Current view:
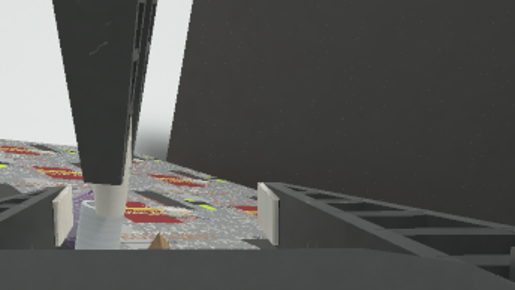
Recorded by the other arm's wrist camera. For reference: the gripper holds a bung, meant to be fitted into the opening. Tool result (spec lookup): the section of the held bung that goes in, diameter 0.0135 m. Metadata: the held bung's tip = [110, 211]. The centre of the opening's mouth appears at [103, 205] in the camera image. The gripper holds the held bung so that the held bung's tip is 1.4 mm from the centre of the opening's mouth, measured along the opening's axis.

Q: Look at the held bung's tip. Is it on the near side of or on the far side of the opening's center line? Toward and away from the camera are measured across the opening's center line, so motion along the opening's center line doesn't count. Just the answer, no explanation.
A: near side

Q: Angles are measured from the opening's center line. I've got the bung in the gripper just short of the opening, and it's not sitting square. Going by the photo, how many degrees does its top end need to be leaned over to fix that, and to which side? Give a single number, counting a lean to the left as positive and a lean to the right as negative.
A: -7°

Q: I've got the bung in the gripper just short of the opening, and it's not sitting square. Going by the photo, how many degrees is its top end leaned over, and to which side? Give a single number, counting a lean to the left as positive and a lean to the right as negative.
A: 7°

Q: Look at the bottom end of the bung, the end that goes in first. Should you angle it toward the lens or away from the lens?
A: toward

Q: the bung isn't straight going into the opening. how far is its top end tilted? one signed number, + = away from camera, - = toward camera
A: -10°

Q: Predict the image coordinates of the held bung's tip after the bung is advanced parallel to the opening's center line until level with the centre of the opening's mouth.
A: [109, 215]

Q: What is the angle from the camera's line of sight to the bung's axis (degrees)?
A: 67 degrees

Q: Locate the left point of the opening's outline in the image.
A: [86, 202]

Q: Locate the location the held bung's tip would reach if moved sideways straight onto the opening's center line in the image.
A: [104, 202]

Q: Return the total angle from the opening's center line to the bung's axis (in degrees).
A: 13 degrees
